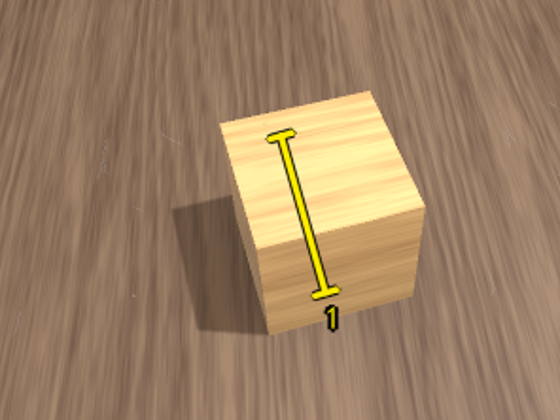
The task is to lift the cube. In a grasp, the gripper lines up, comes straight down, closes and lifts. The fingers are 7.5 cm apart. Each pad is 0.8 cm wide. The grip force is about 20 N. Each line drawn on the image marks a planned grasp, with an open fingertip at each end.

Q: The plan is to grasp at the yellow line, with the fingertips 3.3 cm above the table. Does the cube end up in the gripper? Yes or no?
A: Yes
